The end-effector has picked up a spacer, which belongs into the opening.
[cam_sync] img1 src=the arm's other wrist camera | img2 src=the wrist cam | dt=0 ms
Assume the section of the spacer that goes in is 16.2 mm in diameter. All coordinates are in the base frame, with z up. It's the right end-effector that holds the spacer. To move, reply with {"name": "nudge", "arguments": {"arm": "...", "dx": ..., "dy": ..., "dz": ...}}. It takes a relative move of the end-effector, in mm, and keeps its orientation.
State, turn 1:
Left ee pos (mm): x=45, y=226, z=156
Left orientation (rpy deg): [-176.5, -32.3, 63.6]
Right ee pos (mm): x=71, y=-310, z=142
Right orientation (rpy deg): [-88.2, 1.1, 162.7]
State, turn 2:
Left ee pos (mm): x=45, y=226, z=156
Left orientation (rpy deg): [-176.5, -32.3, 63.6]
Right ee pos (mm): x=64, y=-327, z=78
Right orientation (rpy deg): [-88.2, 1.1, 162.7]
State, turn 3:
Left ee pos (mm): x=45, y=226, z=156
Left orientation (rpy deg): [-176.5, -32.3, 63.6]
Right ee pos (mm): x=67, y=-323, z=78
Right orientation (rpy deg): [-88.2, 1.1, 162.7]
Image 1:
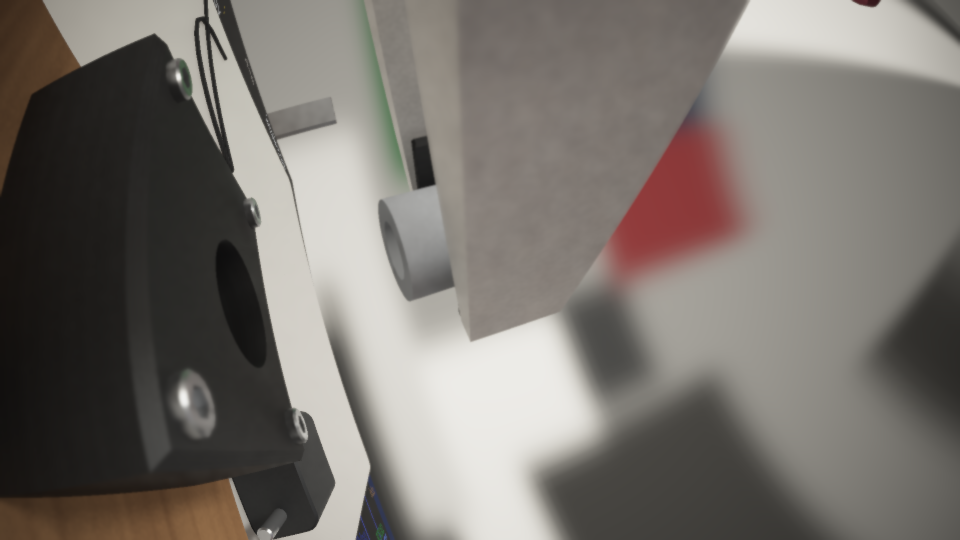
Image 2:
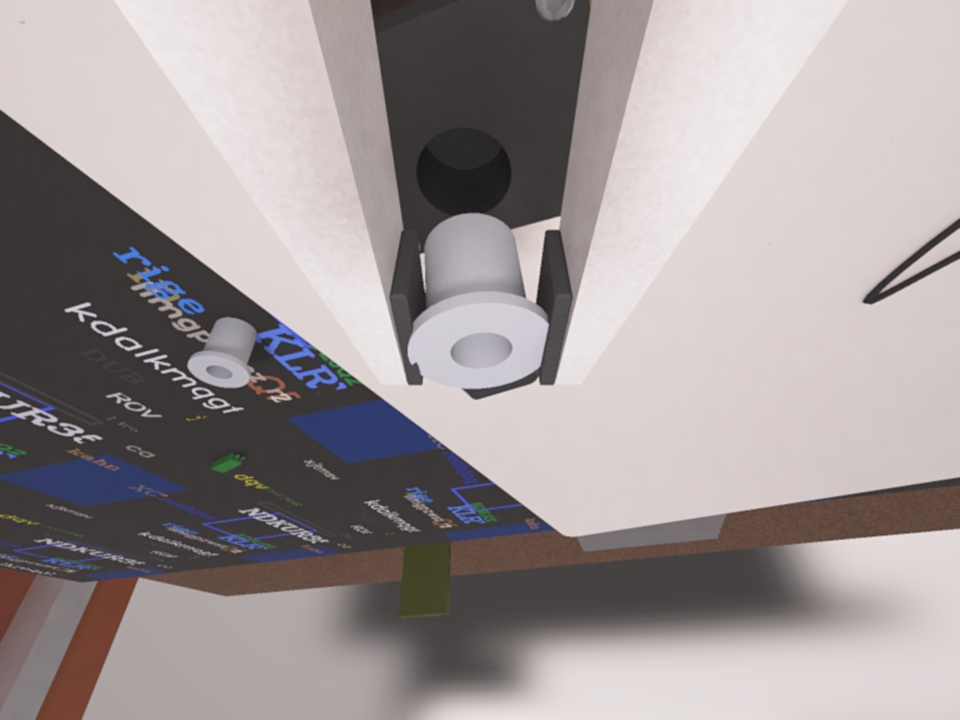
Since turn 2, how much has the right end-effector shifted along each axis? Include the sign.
x=3, y=4, z=0
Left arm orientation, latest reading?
[-176.5, -32.3, 63.6]
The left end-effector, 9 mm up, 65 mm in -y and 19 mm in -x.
{"name": "nudge", "arguments": {"arm": "left", "dx": -19, "dy": -65, "dz": 9}}
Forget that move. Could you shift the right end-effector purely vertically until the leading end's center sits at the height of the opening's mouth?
{"name": "nudge", "arguments": {"arm": "right", "dx": 0, "dy": 0, "dz": -25}}
